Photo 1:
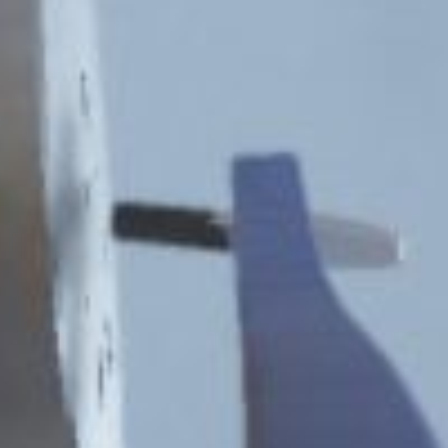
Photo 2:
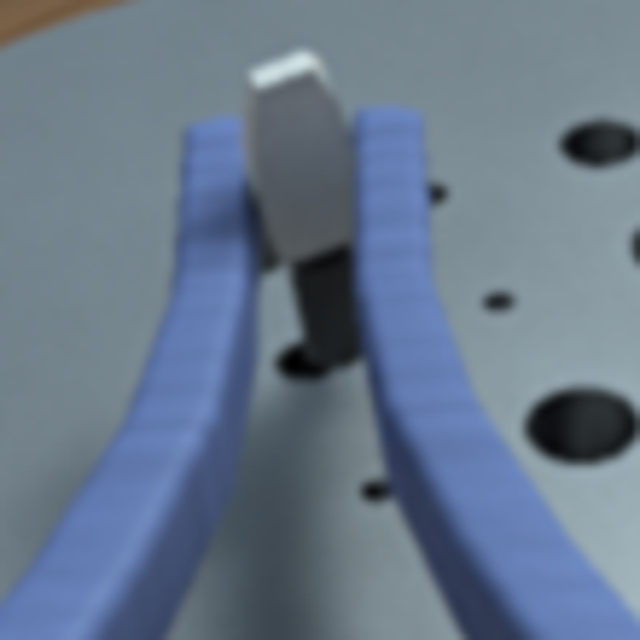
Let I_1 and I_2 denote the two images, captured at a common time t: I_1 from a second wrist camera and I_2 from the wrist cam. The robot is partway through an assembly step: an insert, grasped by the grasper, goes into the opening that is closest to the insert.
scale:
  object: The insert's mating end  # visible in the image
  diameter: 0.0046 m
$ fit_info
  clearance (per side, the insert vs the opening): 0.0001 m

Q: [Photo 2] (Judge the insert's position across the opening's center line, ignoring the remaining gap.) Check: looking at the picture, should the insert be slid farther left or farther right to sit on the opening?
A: Farther left
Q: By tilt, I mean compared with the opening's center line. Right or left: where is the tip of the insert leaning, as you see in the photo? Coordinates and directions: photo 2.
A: right
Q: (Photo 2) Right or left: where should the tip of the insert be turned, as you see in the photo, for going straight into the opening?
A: left
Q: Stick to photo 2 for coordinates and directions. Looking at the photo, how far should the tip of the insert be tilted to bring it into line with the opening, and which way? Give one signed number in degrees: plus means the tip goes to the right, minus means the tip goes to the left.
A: -2.0°
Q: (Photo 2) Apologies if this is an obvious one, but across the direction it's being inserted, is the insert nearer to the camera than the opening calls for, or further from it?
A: nearer
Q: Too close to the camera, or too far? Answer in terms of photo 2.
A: Too close.
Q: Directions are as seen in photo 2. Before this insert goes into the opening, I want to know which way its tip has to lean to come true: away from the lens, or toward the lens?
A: Toward the lens
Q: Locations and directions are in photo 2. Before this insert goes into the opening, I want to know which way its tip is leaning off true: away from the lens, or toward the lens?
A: Away from the lens
